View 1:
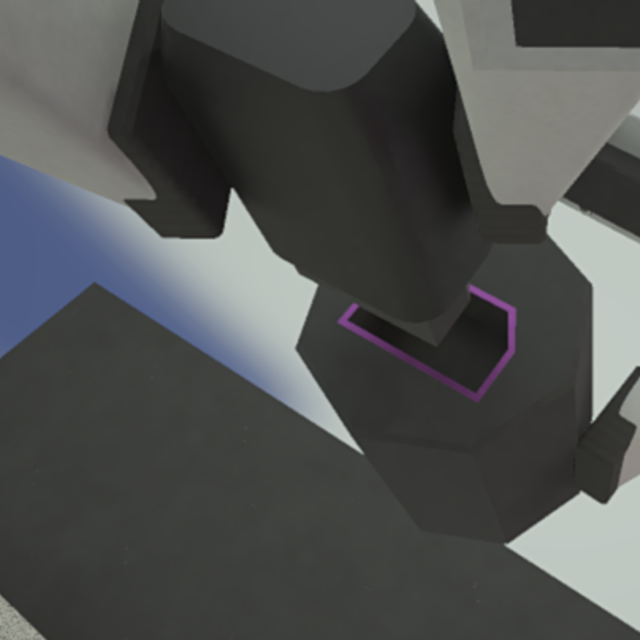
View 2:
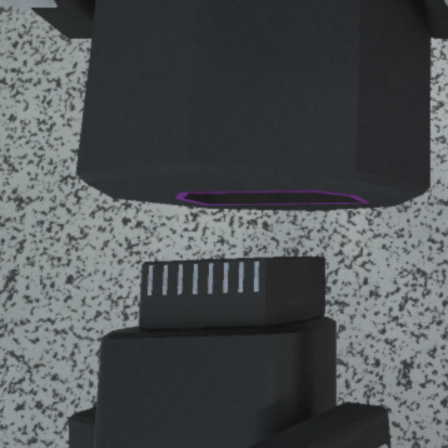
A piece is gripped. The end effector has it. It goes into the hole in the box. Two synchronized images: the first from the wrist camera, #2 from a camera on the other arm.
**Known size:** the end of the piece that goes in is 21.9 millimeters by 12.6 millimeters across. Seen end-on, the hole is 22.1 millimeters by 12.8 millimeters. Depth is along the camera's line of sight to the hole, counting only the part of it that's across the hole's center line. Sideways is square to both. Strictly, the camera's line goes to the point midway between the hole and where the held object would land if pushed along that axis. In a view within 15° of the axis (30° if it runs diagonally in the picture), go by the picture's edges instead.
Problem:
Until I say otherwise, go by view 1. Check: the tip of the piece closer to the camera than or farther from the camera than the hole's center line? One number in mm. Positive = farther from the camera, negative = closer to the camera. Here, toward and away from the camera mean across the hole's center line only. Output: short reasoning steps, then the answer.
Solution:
View 1: tip at [394, 274], hole at [437, 321]
View 2: tip at [228, 259], hole at [269, 198]
Let g be the gap along the axis, d the offset away from view 1's camera, and s the offset to the right in view 1
s ≈ -3.1 mm
In view 1 it looks 7.6 mm out along the axis: 0.54 g + 0.84 d + 0.02 s = 7.6
In view 2 it looks 8.0 mm out along the axis: 0.99 g - 0.03 d - 0.11 s = 8.0
Solving: g = 7.9 mm, d = 4.1 mm
Final answer: 4.1
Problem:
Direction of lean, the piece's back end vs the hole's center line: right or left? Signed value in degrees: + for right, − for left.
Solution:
0
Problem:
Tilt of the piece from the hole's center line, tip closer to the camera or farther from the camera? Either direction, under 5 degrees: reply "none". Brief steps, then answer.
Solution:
Tip at [394, 274]
30 mm back along its center line: [327, 106]
If it were straight, that would be at [323, 99]
The difference has a component of 7.3 px closer to the camera
At about 7.4 px/mm, that's 7.3 / 7.4 = 1.0 mm
Its back end leans asin(1.0 / 30) = 2° that way, so its tip points farther from the camera
Final answer: none
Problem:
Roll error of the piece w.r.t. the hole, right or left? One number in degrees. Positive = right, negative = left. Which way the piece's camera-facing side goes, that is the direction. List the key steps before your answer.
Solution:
Across its tip, its midline runs from [366, 310] to [421, 239]
Matched to the hole, that would run from [365, 310] to [423, 240]
So it's rolled about 2° right
Final answer: 2
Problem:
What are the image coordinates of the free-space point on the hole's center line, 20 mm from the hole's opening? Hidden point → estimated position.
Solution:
[406, 233]
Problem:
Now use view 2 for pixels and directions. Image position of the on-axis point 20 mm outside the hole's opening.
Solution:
[260, 357]
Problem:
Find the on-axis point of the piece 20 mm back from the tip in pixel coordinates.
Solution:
[222, 423]
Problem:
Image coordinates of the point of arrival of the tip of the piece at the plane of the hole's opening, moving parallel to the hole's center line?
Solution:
[232, 198]
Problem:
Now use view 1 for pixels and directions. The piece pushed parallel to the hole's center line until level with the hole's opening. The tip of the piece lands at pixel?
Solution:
[407, 306]
